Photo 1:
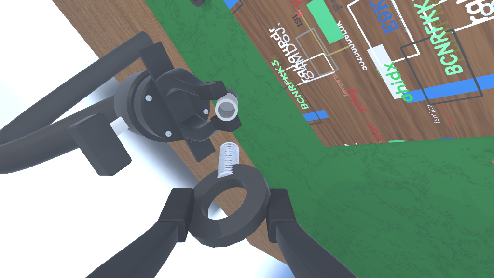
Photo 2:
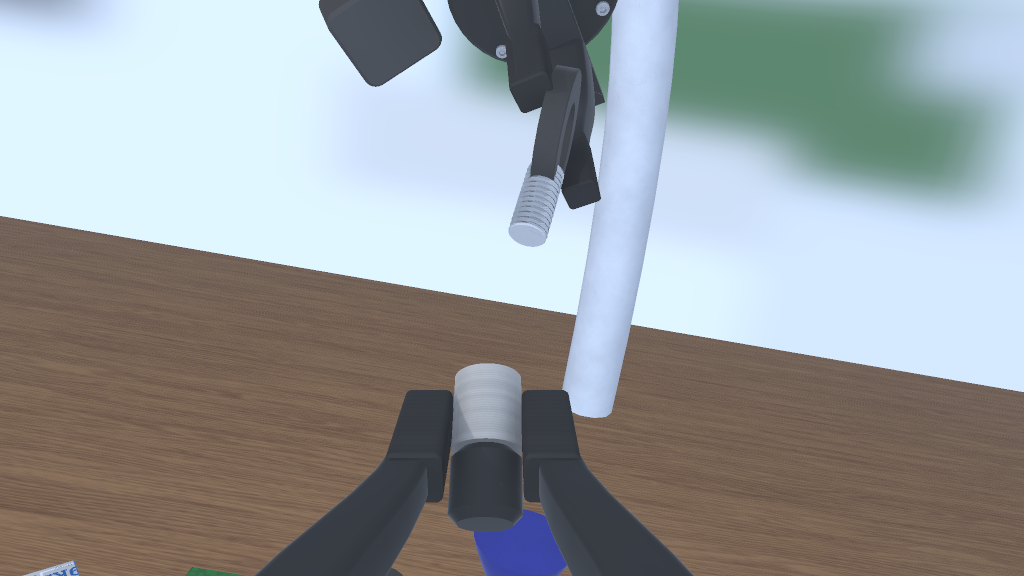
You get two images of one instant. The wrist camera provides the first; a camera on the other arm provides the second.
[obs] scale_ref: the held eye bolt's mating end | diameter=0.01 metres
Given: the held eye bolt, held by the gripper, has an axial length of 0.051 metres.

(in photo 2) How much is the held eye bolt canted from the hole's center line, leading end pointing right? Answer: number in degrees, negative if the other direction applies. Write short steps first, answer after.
Leading end at (527, 236)
50 mm back along its center line: (569, 94)
If it were straight, that would be at (523, 106)
The difference has a component of 44.0 px right
At about 3.46 px/mm, that's 44.0 / 3.46 = 12.7 mm
Its rear end leans asin(12.7 / 50) = 15° that way, so its leading end points left
Answer: -15

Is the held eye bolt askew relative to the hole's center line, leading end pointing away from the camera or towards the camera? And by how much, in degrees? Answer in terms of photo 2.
Away, 7 deg

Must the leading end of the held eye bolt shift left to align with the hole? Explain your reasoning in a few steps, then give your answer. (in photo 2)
Leading end at (527, 236), hole at (488, 379)
Gap along the axis ≈ 39.1 mm
Pushed straight in, it lands at (530, 378)
Its miss has a component of 42.2 px right
Scale that way ≈ 4.78 px/mm
Offset = 42.2 / 4.78 = 8.8 mm
Answer: Yes
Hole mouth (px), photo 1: (226, 110)
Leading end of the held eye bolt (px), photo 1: (229, 149)
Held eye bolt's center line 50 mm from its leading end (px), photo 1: (224, 239)
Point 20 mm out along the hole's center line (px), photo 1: (224, 120)
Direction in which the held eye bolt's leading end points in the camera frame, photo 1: [0.00, -0.63, 0.78]
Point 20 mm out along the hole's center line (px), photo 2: (489, 300)
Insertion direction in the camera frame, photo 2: [0.00, 0.82, -0.58]
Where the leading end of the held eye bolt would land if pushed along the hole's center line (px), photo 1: (232, 122)

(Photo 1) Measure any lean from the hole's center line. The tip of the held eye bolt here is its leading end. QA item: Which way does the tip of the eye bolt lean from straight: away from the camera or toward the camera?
The tip leans 16° toward the camera.
